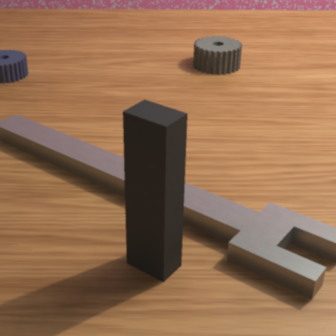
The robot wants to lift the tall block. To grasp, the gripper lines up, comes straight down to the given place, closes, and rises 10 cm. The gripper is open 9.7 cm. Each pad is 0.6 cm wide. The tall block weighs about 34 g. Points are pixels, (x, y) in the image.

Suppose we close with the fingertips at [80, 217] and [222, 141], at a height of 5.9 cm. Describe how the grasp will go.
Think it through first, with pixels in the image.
Way in: clear.
The fingers overlap it by 3.3 cm from their tips.
Width at the pads: 1.8 cm
Once gripped, the pads press on it head-on.
Weight: about 34 g
Center of mass: [154, 194], 0.3 cm horizontally from the middle of where it's gripped
The pads can hold that.
Answer: It's held firmly, and lifts cleanly.
